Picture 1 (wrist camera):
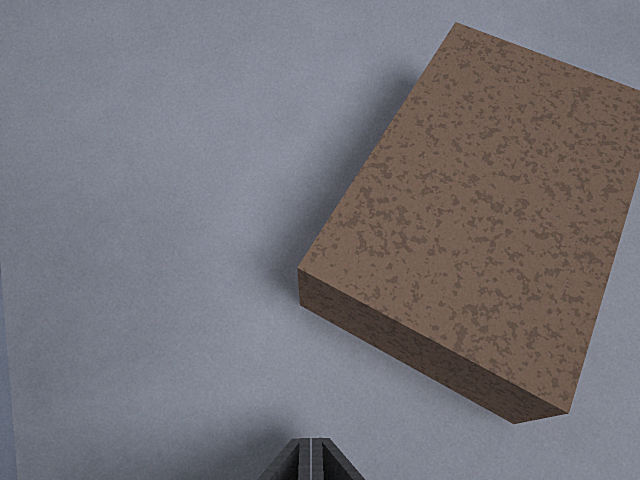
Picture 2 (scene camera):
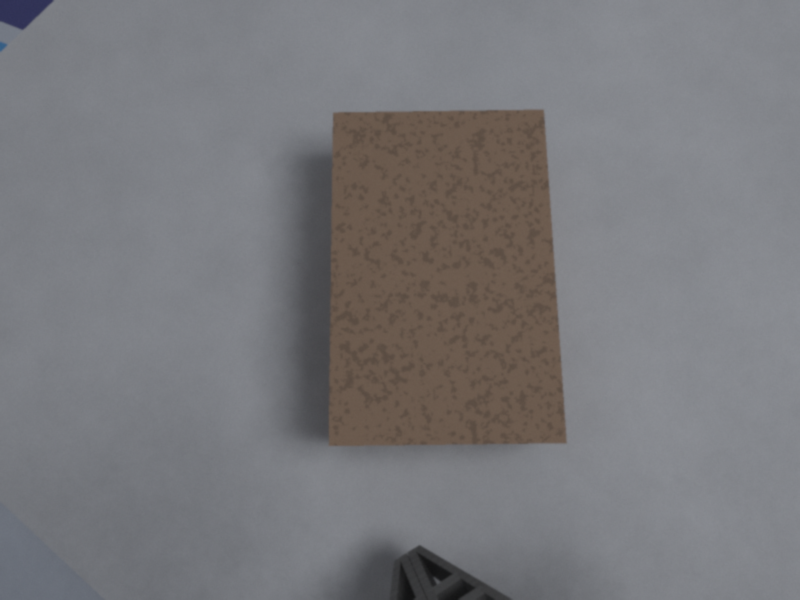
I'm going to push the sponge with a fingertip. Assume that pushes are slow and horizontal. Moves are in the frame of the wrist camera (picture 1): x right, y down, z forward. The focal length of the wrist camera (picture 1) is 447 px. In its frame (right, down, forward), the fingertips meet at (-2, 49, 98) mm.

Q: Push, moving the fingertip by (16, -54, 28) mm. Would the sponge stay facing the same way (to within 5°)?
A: No
